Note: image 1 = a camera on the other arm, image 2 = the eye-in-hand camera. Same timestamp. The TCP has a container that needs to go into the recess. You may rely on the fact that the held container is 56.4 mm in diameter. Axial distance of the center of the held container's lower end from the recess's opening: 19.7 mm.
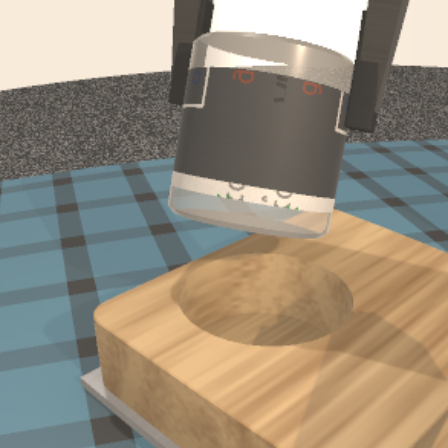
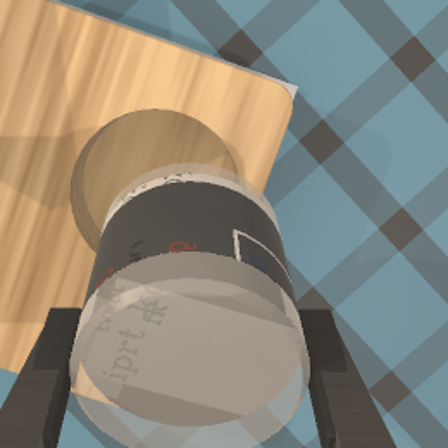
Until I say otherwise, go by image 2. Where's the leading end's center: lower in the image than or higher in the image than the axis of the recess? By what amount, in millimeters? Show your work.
Leading end at [190, 238], recess at [155, 194]
Gap along the axis ≈ 19.7 mm
Pushed straight in, it lands at [190, 226]
Its miss has a component of 31.9 px down in the image
Scale that way ≈ 2.8 px/mm
Offset = 31.9 / 2.8 = 11.4 mm
Final answer: Lower, 11.4 mm
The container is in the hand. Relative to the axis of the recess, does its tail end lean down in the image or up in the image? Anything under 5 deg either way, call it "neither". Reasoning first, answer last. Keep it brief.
Leading end at [190, 238]
50 mm back along its center line: [189, 349]
If it were straight, that would be at [192, 285]
The difference has a component of 68.4 px down in the image
At about 3.98 px/mm, that's 68.4 / 3.98 = 17.2 mm
Its tail end leans asin(17.2 / 50) = 20° that way, so its leading end points up in the image
Final answer: Down
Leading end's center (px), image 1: [247, 222]
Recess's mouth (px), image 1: [265, 294]
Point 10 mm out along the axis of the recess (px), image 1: [266, 268]
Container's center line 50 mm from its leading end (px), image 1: [271, 81]
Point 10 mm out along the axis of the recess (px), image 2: [154, 198]
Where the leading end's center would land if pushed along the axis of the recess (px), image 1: [246, 271]
